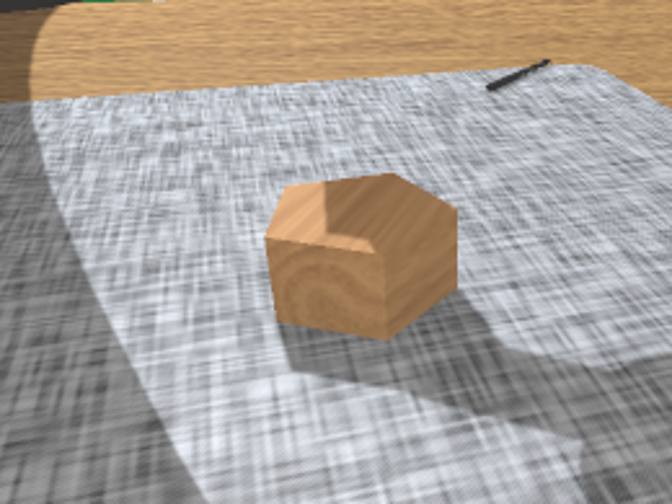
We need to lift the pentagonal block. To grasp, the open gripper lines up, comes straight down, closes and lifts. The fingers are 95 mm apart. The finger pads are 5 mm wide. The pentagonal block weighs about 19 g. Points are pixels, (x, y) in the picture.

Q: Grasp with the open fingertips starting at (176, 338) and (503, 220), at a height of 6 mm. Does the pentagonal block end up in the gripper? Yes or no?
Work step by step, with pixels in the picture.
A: Way in: clear.
The fingers overlap it by 17 mm from their tips.
Width at the pads: 43 mm
Once gripped, the pads press on it head-on.
Weight: about 19 g
Center of mass: (360, 250), 4 mm horizontally from the middle of where it's gripped
The pads can hold that.
Answer: Yes
